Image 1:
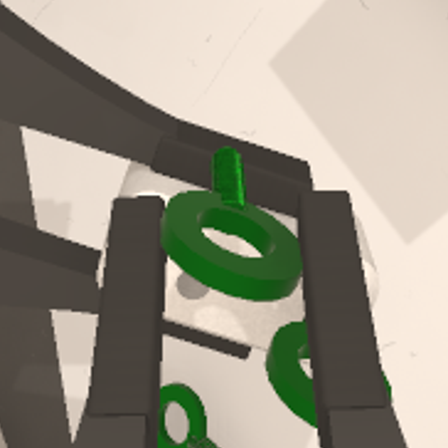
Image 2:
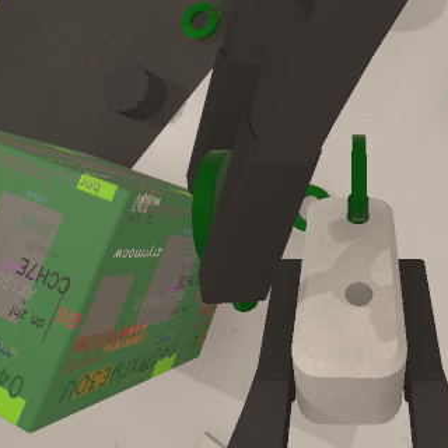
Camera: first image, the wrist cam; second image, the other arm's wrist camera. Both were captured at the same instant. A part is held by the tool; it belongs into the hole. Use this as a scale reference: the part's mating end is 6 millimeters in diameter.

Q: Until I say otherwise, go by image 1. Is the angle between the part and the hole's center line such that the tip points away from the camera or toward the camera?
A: away

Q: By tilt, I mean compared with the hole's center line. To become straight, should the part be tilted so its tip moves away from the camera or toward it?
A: It should be tilted so its tip moves toward the camera.

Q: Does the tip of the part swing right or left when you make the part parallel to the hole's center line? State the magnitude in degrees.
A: right, 1°

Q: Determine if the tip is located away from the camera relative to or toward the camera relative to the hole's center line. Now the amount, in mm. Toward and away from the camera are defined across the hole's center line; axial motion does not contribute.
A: toward, 25 mm

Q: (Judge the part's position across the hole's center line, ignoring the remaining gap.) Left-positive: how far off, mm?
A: -6 mm

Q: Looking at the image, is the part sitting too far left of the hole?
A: No

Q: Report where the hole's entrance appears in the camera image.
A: (193, 284)

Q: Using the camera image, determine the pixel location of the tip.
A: (226, 161)

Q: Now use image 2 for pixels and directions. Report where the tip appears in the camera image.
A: (246, 301)

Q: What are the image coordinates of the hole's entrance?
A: (358, 294)

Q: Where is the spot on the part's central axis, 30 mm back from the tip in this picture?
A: (220, 202)

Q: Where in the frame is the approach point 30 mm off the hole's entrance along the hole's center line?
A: (360, 195)

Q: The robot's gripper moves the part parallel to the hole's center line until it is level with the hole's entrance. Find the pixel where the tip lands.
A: (246, 302)

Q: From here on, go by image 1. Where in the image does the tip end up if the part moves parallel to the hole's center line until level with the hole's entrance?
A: (226, 161)
